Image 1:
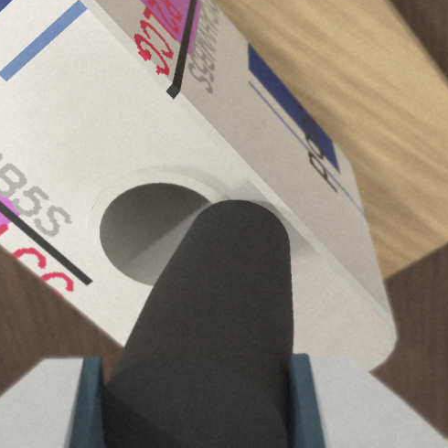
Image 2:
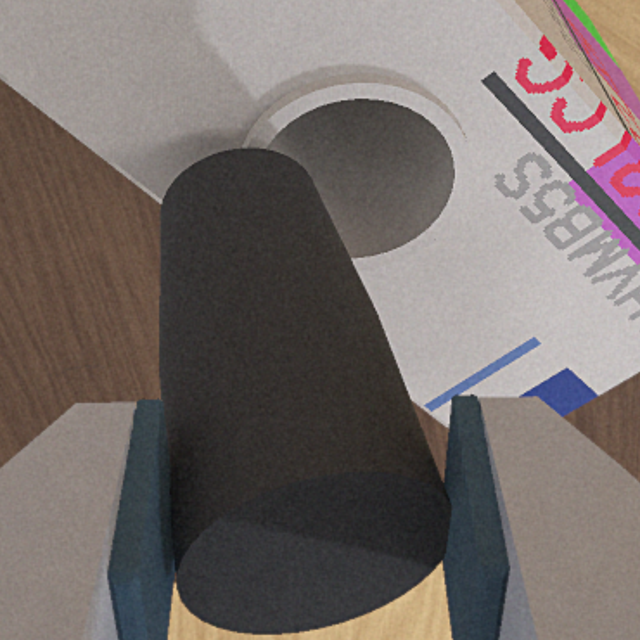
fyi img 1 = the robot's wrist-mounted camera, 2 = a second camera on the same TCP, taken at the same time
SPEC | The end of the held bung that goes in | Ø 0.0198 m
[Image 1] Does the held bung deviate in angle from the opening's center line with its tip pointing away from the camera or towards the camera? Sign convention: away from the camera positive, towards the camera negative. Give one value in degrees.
3
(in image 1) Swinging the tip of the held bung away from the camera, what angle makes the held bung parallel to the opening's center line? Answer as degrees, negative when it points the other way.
-3
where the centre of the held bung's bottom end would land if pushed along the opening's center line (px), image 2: (239, 194)
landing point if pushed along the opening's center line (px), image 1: (238, 235)
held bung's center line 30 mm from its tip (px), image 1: (204, 378)
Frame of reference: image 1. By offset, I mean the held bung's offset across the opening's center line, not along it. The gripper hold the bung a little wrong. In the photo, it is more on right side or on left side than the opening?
Right side
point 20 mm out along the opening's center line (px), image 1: (149, 323)
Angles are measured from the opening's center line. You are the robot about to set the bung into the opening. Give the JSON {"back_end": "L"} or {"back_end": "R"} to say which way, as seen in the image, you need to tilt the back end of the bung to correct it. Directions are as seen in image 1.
{"back_end": "R"}
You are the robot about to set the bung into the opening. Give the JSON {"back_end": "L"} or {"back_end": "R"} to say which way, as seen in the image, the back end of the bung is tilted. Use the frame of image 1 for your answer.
{"back_end": "L"}
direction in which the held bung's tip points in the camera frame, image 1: [0.17, -0.44, 0.88]
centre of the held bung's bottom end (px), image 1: (238, 244)
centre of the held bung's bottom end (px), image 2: (239, 209)
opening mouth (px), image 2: (355, 182)
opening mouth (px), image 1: (163, 237)
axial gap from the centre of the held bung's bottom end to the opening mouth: 0.0025 m
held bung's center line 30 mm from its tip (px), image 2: (297, 460)
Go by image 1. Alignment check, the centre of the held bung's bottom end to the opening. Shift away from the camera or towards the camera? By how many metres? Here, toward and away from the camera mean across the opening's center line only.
away, 0.0017 m
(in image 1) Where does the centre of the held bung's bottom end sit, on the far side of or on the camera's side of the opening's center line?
camera's side
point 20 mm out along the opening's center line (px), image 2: (379, 320)
